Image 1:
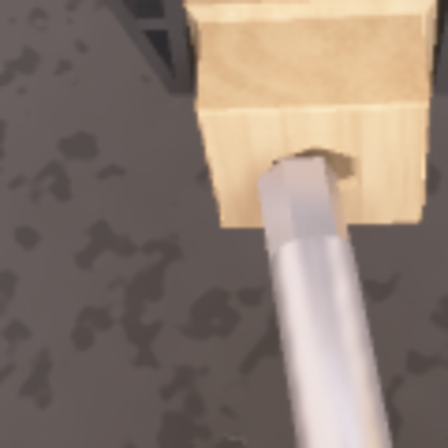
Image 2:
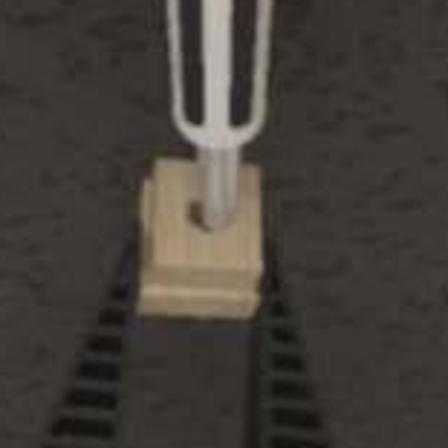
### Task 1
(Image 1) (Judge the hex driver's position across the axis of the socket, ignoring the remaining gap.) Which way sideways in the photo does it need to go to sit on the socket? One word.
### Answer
right
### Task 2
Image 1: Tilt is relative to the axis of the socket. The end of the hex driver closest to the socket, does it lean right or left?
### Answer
It leans left.
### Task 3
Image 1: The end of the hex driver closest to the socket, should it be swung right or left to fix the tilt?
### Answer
It should be swung right.
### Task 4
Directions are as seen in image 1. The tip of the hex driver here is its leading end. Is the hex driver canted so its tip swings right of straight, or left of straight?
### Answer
Left
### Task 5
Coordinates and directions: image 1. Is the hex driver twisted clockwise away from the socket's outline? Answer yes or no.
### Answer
No
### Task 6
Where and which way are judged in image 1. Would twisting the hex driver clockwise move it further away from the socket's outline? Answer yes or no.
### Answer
No
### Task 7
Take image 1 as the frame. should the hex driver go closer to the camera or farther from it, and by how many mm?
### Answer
farther from the camera, 1.1 mm
